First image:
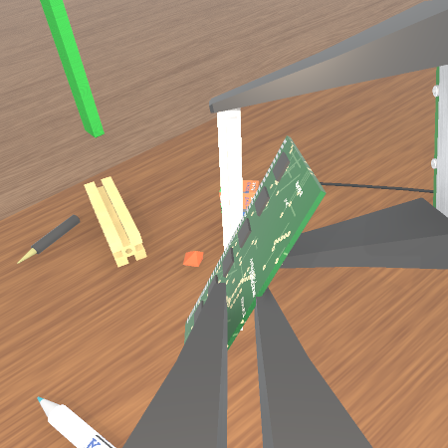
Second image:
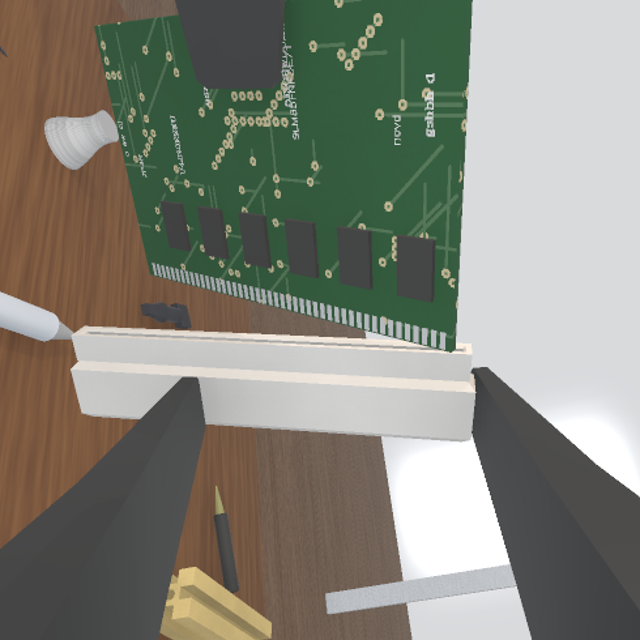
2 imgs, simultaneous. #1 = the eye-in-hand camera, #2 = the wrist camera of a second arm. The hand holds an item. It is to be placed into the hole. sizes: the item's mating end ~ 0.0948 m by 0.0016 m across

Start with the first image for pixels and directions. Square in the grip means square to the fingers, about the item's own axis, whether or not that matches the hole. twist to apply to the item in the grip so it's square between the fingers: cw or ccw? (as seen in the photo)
ccw

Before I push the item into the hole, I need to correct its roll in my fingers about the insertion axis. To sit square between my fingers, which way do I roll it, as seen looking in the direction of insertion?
Counterclockwise

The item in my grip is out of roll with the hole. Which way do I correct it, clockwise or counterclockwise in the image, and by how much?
Counterclockwise, by 29°.

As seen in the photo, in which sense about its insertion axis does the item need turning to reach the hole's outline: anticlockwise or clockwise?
anticlockwise

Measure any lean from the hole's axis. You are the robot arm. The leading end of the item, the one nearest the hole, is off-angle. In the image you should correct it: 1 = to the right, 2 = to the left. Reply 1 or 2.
1

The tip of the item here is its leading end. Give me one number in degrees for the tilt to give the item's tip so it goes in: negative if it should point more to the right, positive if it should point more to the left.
-3°

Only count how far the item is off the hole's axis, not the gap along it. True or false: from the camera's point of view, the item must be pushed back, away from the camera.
True

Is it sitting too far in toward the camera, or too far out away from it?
Too far in toward the camera

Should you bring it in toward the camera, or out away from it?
Out away from it

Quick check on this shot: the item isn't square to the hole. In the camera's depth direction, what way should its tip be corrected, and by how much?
Away from the camera, 2°
